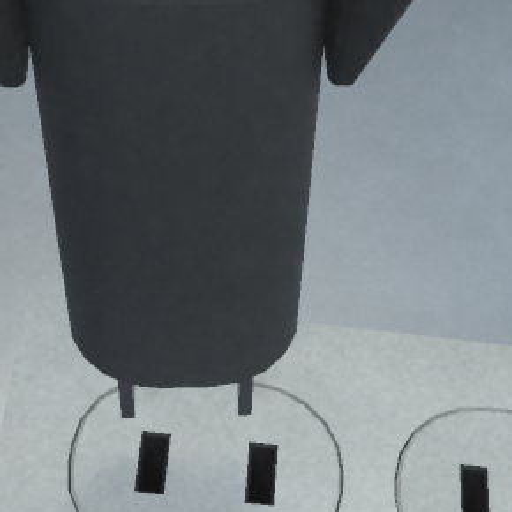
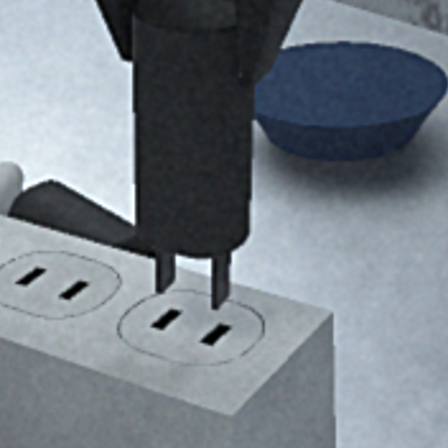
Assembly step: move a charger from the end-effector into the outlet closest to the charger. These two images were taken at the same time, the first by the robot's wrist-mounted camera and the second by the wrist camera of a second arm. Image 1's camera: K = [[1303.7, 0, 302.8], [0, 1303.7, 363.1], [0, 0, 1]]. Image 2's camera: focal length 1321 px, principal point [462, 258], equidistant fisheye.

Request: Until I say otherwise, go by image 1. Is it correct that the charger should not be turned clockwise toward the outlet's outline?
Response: No
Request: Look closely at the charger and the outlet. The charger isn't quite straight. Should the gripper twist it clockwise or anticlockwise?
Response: clockwise
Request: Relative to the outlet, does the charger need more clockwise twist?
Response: Yes.
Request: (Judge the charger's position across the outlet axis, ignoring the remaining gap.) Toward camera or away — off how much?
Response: 2.9 mm away from the camera.
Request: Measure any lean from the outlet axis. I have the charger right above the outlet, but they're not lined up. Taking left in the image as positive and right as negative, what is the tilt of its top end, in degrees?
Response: 4°
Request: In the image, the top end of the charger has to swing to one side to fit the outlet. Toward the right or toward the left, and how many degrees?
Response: Toward the right, 4°
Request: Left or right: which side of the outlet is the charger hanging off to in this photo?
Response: left
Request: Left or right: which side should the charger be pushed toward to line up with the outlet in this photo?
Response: right
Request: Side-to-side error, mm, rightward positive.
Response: -3.4 mm
